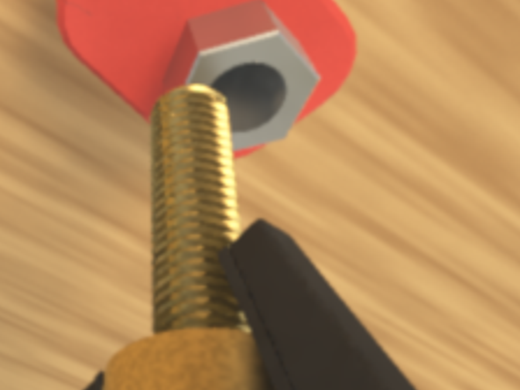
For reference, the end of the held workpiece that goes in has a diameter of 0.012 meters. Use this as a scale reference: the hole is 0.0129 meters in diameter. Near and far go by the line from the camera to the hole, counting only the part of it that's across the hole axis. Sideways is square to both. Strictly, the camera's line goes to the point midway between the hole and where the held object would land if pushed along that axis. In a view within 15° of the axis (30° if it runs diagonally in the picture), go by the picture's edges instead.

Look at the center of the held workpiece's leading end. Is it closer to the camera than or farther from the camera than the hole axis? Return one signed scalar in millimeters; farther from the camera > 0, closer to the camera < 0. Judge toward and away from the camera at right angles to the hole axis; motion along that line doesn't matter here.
-5
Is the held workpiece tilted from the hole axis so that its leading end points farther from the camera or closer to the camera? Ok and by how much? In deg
Closer, 6°
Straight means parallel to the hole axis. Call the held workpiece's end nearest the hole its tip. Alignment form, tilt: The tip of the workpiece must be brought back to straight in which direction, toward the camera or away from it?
The tip must be brought back 6° away from the camera.
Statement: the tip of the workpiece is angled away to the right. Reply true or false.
true
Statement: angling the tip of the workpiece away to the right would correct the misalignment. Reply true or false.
false
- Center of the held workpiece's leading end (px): [188, 113]
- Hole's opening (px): [244, 98]
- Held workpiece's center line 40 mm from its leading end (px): [201, 332]
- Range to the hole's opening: 11.7 cm
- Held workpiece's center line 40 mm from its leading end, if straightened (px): [244, 300]
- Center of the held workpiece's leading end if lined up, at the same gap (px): [251, 116]
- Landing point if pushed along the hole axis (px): [183, 96]
